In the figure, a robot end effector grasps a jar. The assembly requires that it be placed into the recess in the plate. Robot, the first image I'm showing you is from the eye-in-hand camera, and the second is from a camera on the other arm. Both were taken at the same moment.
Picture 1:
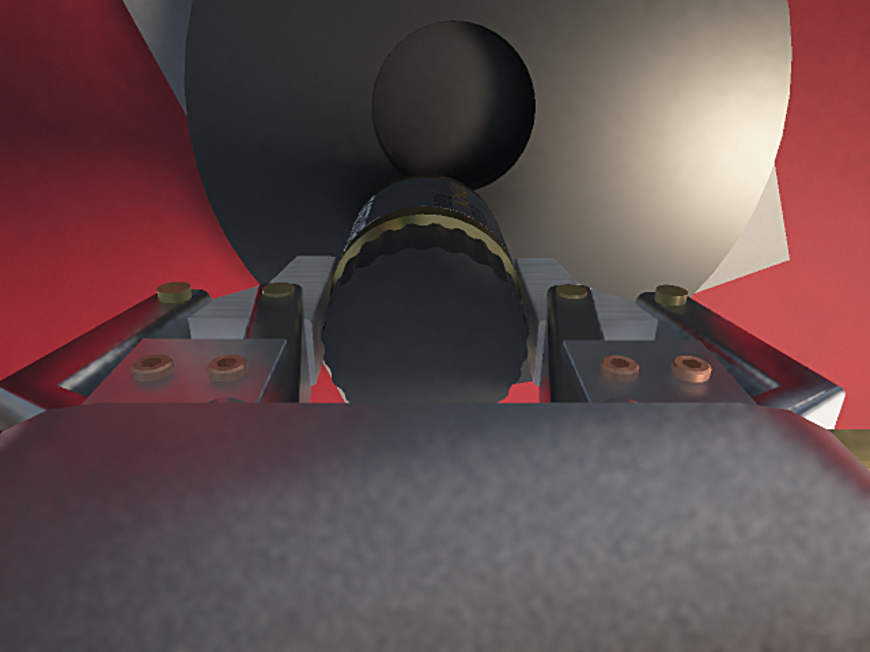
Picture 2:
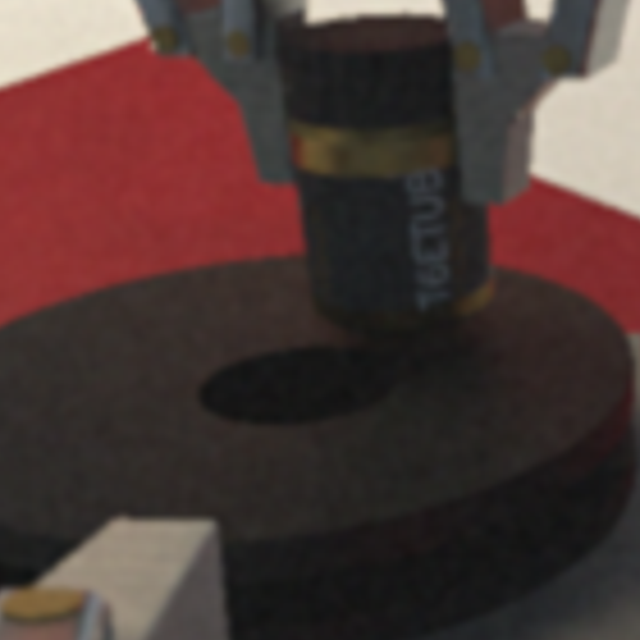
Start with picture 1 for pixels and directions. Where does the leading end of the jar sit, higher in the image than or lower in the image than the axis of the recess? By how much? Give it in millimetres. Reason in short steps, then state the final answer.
Leading end at (426,247), recess at (453,111)
Gap along the axis ≈ 4.5 mm
Pushed straight in, it lands at (426,240)
Its miss has a component of 128.5 px down in the image
Scale that way ≈ 4.59 px/mm
Offset = 128.5 / 4.59 = 28.0 mm
Final answer: 28.0 mm lower
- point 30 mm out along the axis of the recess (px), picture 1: (461,132)
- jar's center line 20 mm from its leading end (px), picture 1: (426,280)
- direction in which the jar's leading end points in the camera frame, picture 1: [-0.03, -0.42, 0.91]
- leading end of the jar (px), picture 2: (404,306)
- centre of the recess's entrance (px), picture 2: (299,383)
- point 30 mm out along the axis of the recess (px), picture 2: (272,208)
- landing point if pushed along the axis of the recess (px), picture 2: (407,329)
